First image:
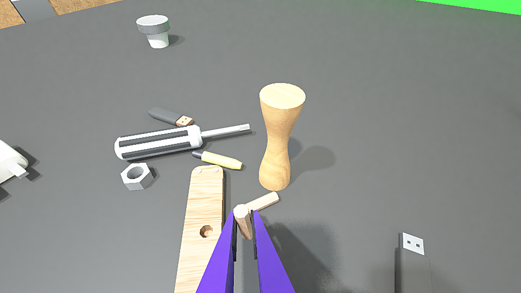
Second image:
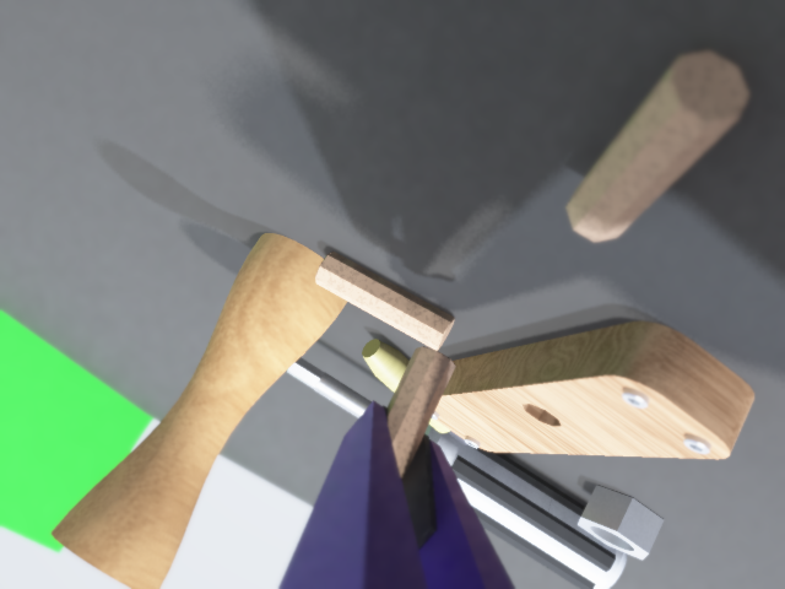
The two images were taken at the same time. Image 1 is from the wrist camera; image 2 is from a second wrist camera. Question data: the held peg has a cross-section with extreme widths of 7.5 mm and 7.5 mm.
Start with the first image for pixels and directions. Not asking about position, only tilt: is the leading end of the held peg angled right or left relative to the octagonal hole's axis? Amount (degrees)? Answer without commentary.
5 degrees right

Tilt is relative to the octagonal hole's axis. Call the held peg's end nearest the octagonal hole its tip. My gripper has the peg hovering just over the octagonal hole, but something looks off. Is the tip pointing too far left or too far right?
Too far right.

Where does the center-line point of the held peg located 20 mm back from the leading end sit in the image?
(243, 219)

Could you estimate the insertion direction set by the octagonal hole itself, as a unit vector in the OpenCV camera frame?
[-0.01, 0.68, 0.73]

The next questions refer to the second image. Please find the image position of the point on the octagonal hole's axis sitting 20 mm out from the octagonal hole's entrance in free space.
(494, 504)

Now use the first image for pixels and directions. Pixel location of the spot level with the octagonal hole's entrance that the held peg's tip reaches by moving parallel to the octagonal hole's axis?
(248, 236)

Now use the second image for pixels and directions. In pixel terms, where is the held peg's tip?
(436, 356)

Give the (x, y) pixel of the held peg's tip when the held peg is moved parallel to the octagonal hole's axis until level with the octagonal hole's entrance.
(448, 335)

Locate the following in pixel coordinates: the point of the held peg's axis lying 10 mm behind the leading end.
(413, 404)

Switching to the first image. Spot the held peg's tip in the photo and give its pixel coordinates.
(248, 233)

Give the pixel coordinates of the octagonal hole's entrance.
(206, 231)

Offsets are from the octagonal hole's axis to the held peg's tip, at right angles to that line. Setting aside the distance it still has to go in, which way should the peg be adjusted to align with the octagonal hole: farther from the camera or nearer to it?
Farther

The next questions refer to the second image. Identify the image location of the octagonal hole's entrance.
(541, 415)

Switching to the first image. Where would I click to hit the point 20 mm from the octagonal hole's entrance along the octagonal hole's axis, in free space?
(200, 217)

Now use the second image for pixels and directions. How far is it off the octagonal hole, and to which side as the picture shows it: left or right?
22.9 mm to the left

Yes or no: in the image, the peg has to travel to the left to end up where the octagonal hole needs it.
No

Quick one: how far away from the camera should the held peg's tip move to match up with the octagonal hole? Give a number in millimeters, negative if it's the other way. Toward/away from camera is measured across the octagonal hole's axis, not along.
+15.1
